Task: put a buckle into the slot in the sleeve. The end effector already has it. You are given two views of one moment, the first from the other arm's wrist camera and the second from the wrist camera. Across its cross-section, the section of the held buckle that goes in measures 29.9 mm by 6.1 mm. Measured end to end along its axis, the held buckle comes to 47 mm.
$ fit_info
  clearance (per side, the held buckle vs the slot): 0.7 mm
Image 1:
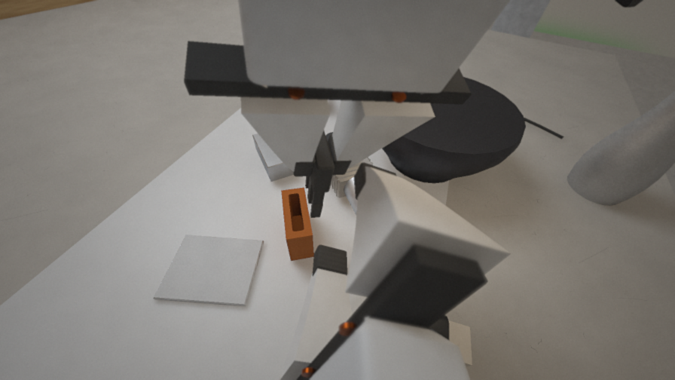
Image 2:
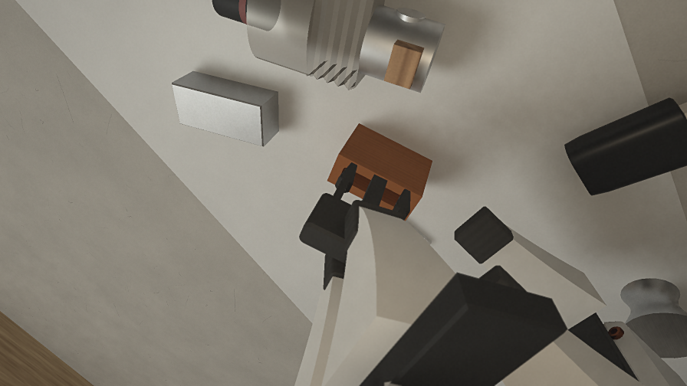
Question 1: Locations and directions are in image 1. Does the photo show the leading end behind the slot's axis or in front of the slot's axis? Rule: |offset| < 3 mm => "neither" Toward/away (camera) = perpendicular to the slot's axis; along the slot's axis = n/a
neither
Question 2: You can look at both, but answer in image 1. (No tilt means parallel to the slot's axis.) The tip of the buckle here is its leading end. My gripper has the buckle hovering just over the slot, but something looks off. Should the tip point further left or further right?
Further right.
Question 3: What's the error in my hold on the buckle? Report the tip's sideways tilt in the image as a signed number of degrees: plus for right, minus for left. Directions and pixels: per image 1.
-7°
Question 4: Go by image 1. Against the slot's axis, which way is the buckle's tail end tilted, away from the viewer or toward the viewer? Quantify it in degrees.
toward, 1 degree
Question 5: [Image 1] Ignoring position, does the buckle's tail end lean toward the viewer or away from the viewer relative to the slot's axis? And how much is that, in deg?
toward, 1 degree
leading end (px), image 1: [312, 200]
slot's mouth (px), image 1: [295, 211]
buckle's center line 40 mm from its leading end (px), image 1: [319, 154]
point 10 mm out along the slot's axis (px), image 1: [294, 202]
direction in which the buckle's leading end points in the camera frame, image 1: [-0.16, 0.64, 0.75]
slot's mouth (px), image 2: [372, 188]
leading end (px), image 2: [378, 182]
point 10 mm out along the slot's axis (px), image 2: [366, 202]
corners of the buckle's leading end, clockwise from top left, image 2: [351, 161], [411, 191], [404, 202], [345, 173]
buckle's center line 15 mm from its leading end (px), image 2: [370, 201]
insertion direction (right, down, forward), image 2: [0.32, -0.58, 0.75]
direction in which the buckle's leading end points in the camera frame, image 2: [0.26, -0.51, 0.82]
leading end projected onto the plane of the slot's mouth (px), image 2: [383, 170]
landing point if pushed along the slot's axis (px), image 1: [312, 208]
